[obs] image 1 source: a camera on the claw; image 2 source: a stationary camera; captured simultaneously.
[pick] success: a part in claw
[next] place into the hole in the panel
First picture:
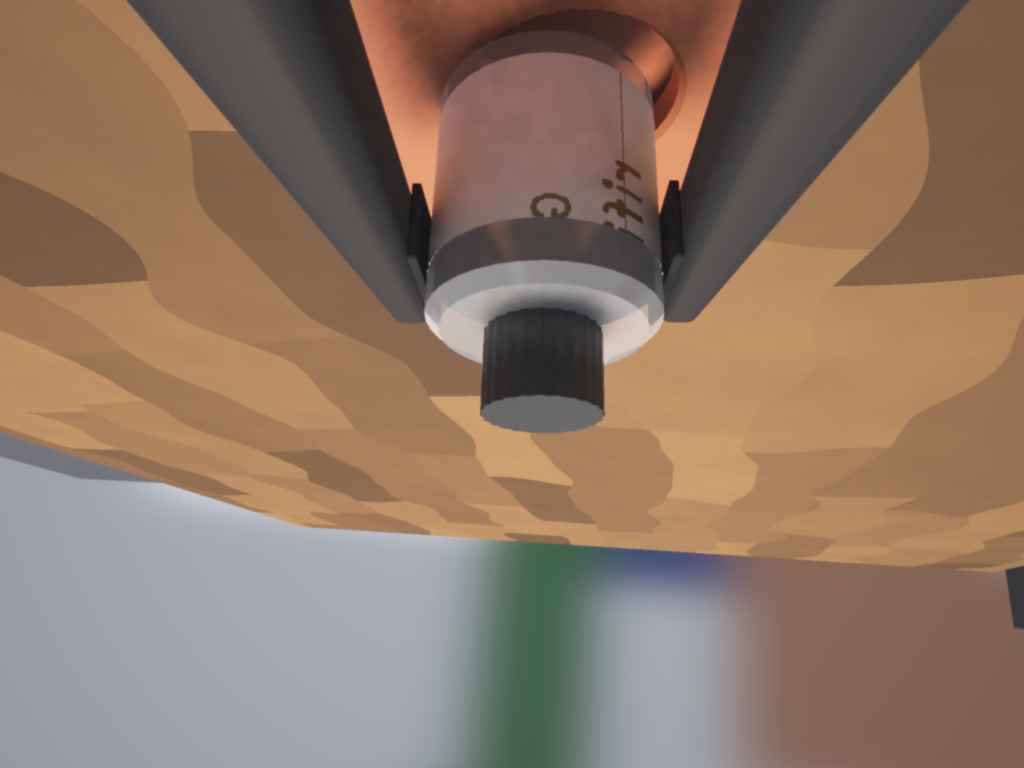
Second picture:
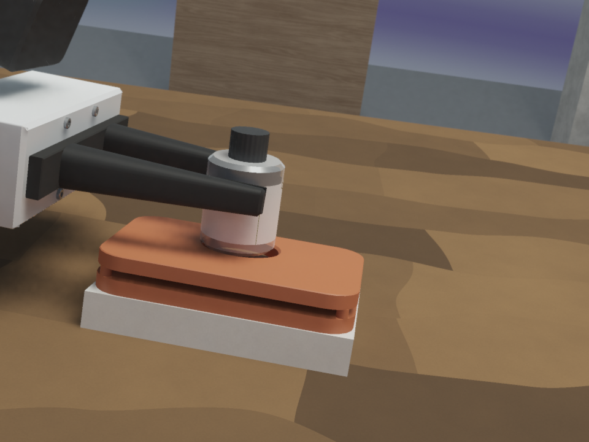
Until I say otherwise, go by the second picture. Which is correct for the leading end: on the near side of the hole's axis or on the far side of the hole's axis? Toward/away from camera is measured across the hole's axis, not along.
near side

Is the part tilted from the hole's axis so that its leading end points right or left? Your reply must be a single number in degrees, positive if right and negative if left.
1

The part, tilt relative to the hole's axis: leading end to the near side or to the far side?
far side

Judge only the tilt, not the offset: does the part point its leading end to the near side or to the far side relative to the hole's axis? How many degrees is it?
far side, 4 degrees
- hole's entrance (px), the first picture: (571, 105)
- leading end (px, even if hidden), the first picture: (546, 107)
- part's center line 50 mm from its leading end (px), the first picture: (542, 402)
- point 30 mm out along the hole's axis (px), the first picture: (584, 268)
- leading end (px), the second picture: (236, 244)
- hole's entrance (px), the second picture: (240, 245)
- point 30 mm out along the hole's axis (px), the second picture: (250, 180)
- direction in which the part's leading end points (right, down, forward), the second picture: [-0.13, 0.95, 0.29]
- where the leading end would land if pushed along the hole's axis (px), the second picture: (236, 247)
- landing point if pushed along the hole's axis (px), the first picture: (545, 101)

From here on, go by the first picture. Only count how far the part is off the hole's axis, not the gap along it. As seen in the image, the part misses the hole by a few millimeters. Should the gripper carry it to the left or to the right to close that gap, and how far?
To the right, 4.0 mm

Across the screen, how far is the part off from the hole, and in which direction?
4.0 mm to the left
